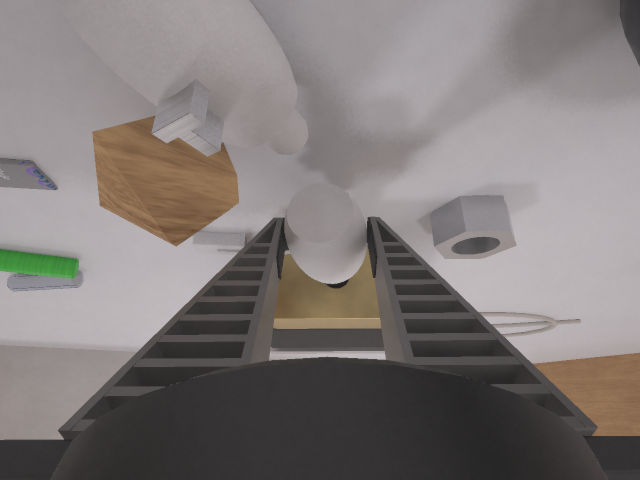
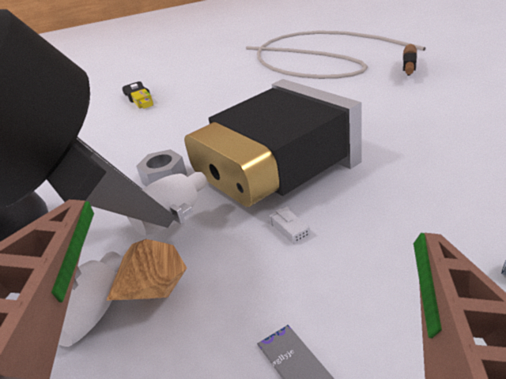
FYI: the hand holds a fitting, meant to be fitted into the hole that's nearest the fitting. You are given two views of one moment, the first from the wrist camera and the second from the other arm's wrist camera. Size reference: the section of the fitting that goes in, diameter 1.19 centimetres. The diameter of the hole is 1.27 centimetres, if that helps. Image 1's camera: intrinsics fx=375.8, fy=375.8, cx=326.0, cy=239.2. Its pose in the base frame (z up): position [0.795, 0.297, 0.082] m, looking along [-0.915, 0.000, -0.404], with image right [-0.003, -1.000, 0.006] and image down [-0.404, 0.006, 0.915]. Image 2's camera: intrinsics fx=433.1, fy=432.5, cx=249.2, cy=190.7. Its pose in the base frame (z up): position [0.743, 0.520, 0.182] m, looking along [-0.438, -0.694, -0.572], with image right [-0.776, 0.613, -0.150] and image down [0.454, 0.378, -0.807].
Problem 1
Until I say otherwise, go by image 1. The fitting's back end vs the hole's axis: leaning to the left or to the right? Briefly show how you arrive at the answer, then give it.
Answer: Tip at [336, 268]
50 mm back along its center line: [321, 218]
If it were straight, that would be at [340, 217]
The difference has a component of 18.2 px to the left
At about 3.06 px/mm, that's 18.2 / 3.06 = 5.9 mm
Its back end leans asin(5.9 / 50) = 7° that way, so its tip points to the right
=> left
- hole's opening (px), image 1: [336, 275]
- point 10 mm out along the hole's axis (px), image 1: [336, 268]
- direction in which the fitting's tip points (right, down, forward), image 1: [0.12, 0.40, 0.91]
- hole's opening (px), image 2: [214, 172]
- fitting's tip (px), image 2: [202, 178]
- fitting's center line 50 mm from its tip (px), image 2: [141, 216]
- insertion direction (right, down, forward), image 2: [0.78, -0.45, 0.44]
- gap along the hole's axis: 9.8 mm
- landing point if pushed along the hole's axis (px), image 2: [214, 171]
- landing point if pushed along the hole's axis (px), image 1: [336, 275]
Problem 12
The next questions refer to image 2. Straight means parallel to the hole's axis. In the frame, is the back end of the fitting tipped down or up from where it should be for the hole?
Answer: down
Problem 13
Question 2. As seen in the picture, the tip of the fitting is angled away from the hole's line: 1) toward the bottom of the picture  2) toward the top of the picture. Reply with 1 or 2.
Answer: 2
